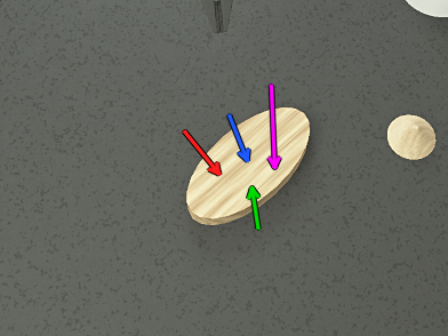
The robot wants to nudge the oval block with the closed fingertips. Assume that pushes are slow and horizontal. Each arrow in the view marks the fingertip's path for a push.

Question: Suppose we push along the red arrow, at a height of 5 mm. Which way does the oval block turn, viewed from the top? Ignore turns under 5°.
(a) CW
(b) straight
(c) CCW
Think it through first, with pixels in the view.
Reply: The push goes from (184, 131) to (218, 173).
In the view, it goes mostly down.
The center of mass is at (249, 164).
The push's line passes left of the center of mass.
Pushing down, left of the center of mass, turns it counterclockwise.
Answer: c
